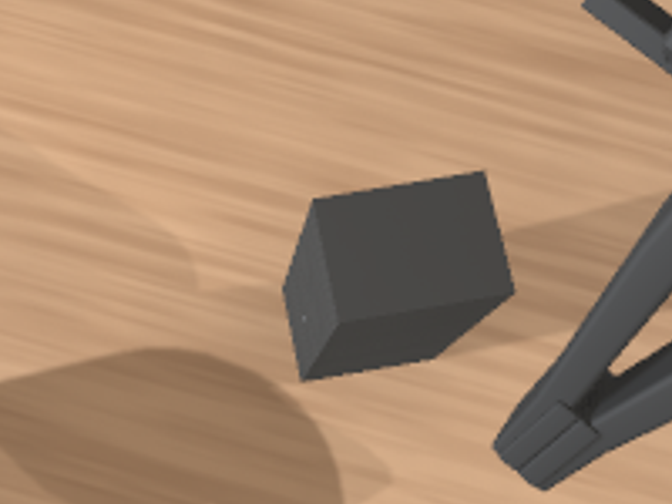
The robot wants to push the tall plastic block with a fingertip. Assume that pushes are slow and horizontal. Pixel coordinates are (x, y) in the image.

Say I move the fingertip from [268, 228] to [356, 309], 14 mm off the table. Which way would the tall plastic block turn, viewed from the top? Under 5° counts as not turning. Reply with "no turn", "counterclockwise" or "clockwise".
counterclockwise
